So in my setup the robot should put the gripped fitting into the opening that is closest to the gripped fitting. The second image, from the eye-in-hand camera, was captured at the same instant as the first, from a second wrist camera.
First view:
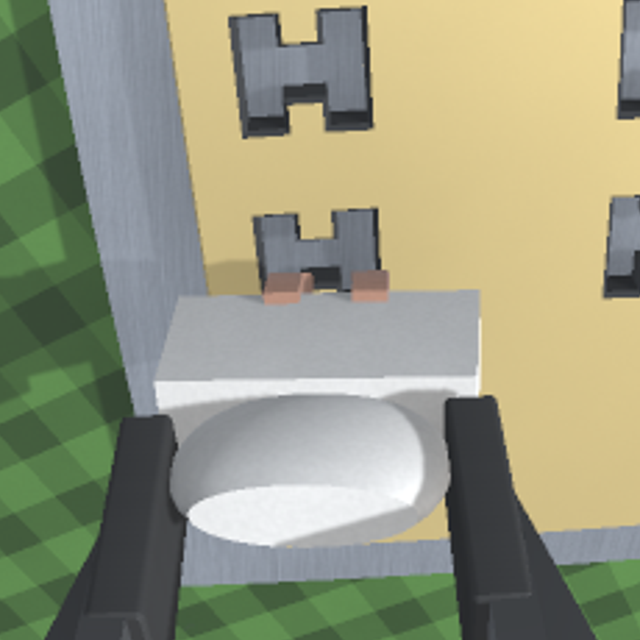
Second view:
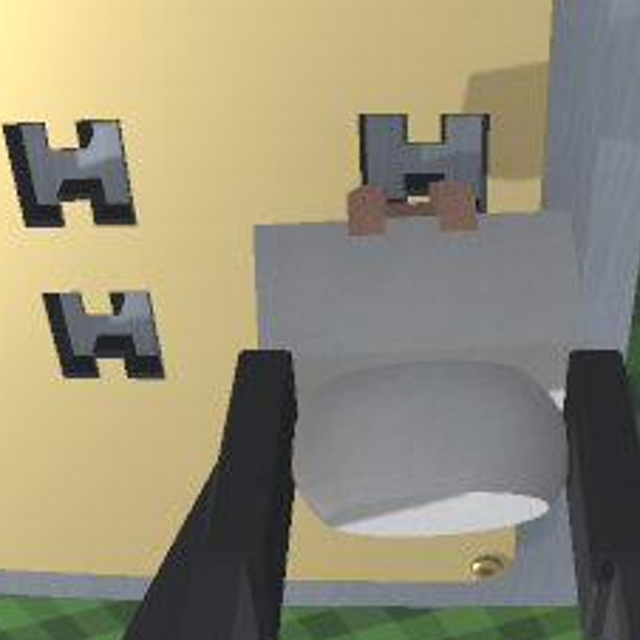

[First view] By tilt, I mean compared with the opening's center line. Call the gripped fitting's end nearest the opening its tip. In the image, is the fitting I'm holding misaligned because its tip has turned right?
Yes

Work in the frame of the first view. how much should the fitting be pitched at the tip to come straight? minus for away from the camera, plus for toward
+8°

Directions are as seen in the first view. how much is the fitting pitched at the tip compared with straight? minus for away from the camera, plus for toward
-8°

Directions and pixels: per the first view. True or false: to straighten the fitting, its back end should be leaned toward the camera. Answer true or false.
false

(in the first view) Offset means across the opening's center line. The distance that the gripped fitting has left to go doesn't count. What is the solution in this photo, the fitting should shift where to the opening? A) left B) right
A

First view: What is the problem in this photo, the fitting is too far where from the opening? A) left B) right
B

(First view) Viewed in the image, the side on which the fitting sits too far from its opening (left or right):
Right
